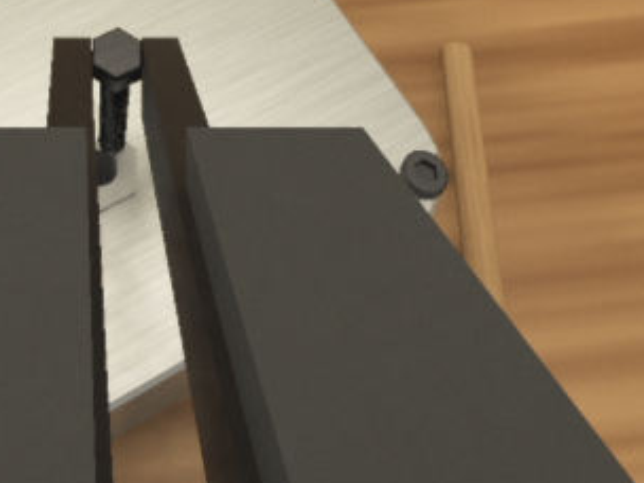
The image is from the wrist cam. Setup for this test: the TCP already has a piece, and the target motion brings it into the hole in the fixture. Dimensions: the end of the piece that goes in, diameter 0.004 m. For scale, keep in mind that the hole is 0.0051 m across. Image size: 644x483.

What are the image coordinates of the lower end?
(111, 141)
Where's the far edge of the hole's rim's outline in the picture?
(101, 149)
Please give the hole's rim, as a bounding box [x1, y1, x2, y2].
[81, 149, 118, 186]
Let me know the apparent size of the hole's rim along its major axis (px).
37 px
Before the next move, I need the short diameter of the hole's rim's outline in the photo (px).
36 px
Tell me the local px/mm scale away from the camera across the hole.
7.3
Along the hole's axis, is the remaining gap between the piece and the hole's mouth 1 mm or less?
yes
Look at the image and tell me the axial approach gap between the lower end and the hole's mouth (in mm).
0 mm
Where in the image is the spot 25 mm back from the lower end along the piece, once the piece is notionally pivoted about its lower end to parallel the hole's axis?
(116, 61)
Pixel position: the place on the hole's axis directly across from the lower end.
(100, 166)
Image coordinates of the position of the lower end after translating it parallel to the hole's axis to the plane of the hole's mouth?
(111, 142)
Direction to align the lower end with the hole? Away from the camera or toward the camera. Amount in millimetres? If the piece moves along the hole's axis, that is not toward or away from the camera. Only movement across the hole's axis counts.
toward, 4 mm
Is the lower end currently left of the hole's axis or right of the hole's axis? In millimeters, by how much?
right, 1 mm
